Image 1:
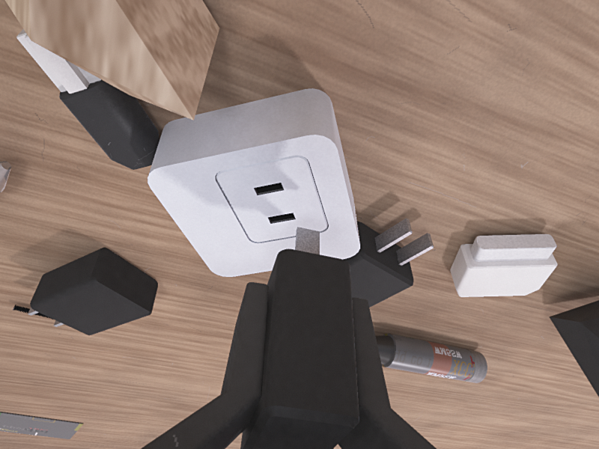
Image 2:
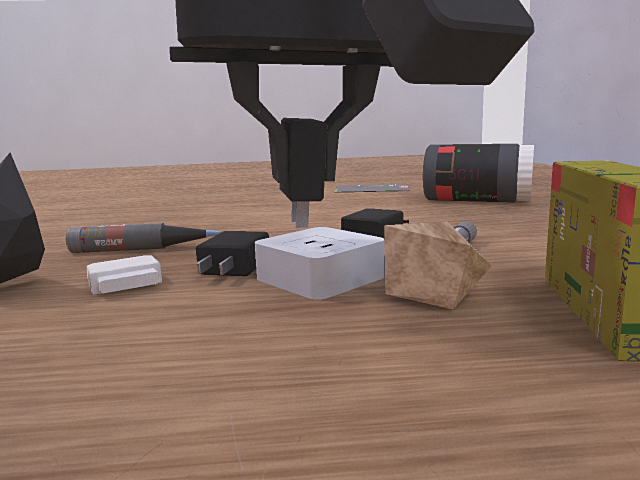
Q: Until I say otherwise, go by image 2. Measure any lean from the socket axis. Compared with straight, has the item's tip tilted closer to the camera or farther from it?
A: Farther from the camera.

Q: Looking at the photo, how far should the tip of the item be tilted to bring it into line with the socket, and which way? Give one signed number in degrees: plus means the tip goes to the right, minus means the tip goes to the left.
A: 4.7°

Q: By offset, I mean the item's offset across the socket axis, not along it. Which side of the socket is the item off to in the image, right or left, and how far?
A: Left, 9.6 mm

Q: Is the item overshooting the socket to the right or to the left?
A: left

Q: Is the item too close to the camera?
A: No.

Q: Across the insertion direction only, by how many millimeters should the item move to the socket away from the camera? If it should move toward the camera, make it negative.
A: -2.4 mm
